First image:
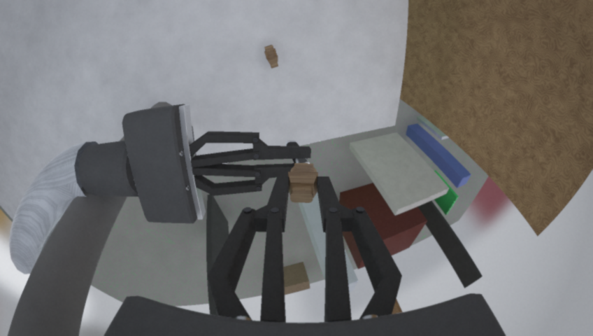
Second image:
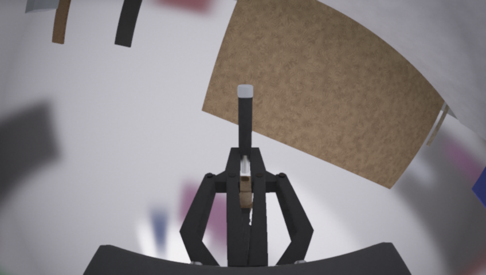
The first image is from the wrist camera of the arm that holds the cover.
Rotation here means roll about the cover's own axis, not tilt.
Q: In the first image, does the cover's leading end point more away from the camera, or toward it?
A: Away
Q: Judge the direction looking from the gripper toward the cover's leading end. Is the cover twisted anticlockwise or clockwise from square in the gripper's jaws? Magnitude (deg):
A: 0°
